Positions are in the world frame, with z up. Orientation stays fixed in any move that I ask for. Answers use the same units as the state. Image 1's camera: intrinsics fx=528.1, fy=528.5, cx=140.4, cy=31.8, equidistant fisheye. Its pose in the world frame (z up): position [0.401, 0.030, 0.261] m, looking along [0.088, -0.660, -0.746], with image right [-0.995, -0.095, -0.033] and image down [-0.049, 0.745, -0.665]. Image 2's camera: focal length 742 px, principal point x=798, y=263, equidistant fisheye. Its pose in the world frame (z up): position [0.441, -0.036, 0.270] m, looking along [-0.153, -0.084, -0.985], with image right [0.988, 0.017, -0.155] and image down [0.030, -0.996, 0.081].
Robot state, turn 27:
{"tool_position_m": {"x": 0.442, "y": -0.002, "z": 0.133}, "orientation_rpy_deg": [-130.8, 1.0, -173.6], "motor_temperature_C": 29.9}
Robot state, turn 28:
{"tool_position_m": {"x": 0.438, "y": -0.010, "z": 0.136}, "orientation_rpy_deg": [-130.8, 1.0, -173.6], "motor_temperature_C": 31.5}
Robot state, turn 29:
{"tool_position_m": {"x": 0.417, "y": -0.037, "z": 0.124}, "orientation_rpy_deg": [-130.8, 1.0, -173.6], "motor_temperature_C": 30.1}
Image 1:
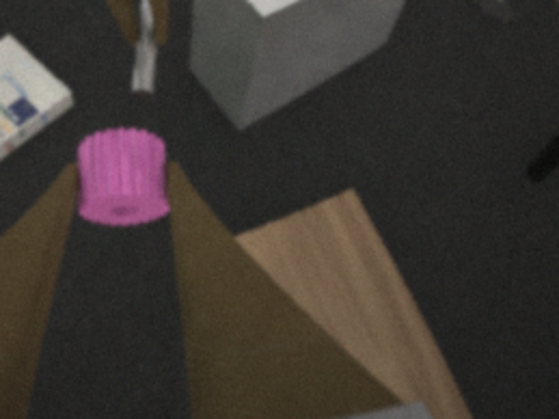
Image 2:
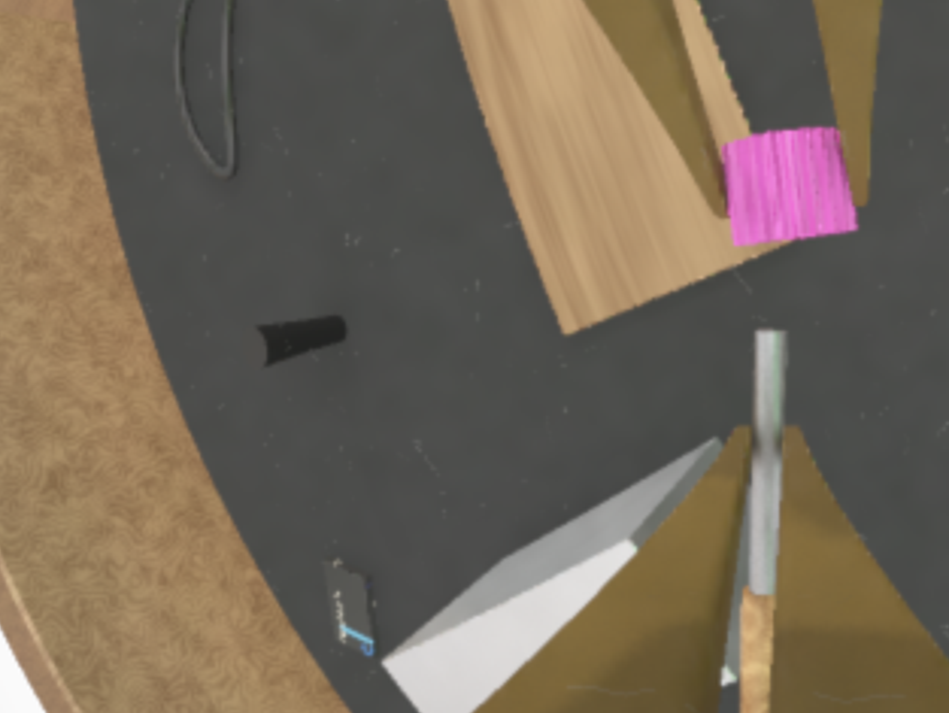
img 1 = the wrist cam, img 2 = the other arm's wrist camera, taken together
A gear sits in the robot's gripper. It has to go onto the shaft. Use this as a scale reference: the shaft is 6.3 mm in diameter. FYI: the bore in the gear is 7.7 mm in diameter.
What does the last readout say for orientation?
[-130.8, 1.0, -173.6]

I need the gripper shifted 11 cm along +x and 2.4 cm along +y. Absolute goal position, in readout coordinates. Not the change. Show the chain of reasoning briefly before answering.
Now at {"x": 0.417, "y": -0.037, "z": 0.124}
Move by {"x": 0.110, "y": 0.024, "z": 0.000}
x: 0.417 + 0.110 = 0.527
y: -0.037 + 0.024 = -0.013
z: 0.124 + 0.000 = 0.124
Answer: {"x": 0.527, "y": -0.013, "z": 0.124}
